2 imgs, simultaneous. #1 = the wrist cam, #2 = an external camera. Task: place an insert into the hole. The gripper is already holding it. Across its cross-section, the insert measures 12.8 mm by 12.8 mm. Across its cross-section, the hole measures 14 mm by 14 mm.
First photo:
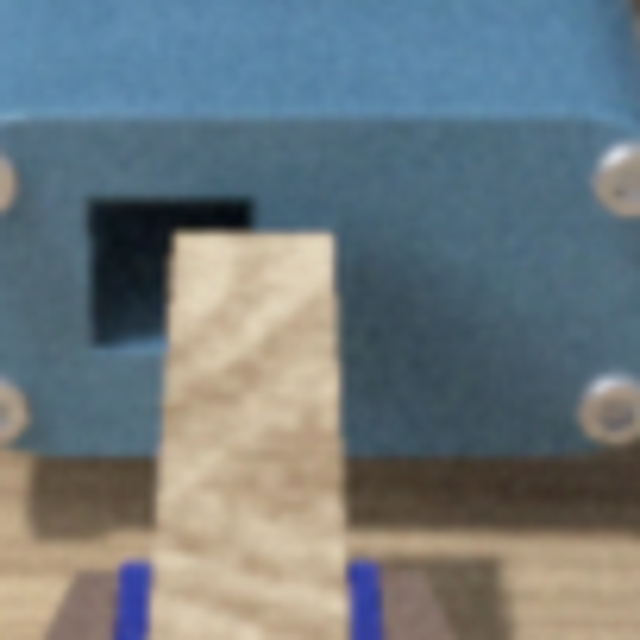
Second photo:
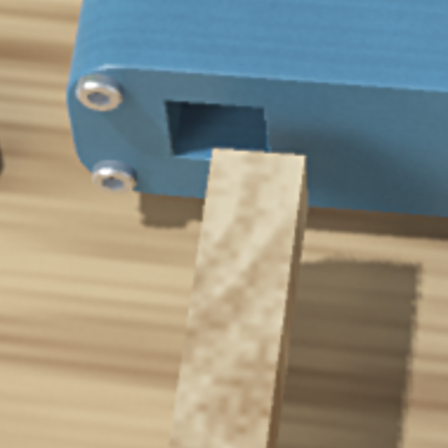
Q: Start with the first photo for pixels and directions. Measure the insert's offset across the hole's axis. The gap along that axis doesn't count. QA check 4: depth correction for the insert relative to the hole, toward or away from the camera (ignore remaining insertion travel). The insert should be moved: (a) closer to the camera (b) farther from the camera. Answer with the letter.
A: b
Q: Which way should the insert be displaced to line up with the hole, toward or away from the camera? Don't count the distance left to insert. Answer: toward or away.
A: away
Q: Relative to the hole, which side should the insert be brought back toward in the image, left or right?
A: Left
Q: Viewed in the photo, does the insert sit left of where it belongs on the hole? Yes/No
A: No
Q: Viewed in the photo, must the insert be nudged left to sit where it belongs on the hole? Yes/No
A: Yes
